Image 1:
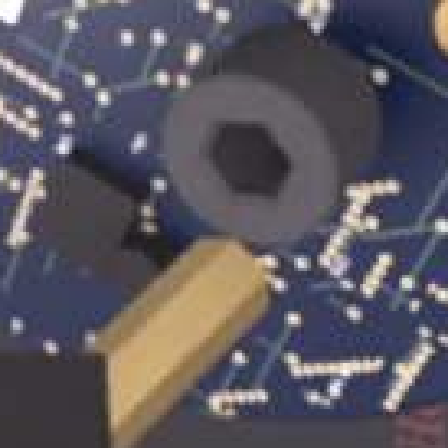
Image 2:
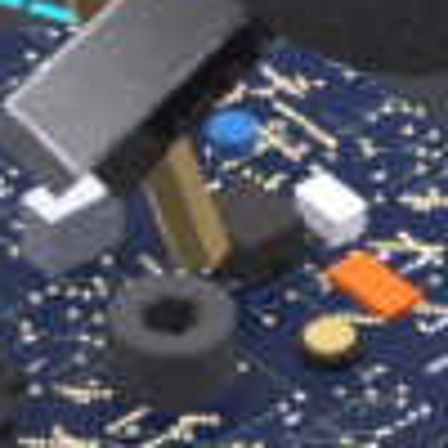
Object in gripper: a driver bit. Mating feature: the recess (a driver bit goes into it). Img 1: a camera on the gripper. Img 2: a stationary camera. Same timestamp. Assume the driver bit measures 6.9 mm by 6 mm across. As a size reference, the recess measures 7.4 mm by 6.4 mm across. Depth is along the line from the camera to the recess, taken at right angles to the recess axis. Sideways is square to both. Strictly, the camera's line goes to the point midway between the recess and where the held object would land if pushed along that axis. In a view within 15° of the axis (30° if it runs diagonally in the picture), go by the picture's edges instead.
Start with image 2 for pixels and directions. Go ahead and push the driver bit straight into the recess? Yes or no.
No. Tilt the driver bit's rear end 16° right and 3° to the far side, pivoting on its tip. Twist it 15° clockwise, as seen from its rear end. Move the driver bit 3.6 mm left and 3.3 mm to the far side. Then guide it straight in.
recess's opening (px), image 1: (245, 164)
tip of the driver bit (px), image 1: (238, 269)
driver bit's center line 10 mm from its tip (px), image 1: (150, 354)
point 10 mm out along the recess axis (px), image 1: (188, 228)
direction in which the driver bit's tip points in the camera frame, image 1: [0.67, -0.60, 0.45]
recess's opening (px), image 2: (171, 311)
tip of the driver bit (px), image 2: (202, 254)
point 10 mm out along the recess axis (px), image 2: (171, 246)
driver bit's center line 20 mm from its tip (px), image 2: (152, 132)
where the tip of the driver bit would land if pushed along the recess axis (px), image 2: (201, 330)
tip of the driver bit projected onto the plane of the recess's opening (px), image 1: (302, 191)
